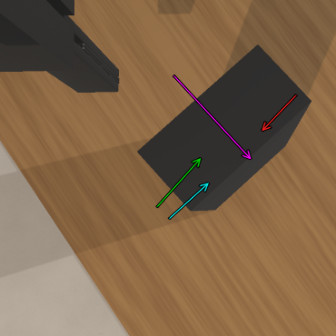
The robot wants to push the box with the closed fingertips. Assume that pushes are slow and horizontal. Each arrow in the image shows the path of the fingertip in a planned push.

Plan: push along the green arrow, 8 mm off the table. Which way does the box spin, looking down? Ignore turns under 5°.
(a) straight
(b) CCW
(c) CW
c
